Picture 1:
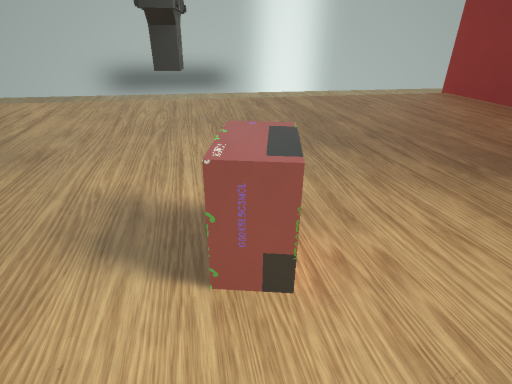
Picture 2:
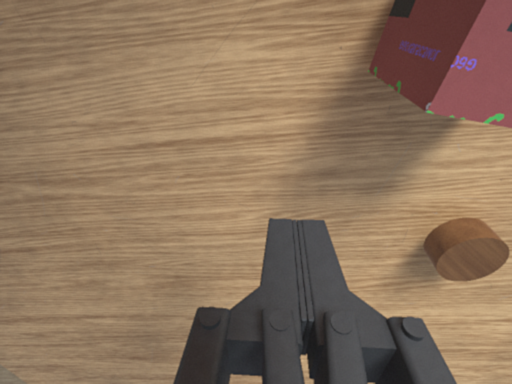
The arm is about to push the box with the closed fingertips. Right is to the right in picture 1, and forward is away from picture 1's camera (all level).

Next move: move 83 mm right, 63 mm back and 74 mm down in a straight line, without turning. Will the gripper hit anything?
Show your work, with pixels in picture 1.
Path of the gripper's tip: (169, 69) to (294, 212)
Height above the table: 94 mm to 20 mm
After 55 mm, a finger hits the box at (226, 120).
Answer: Yes
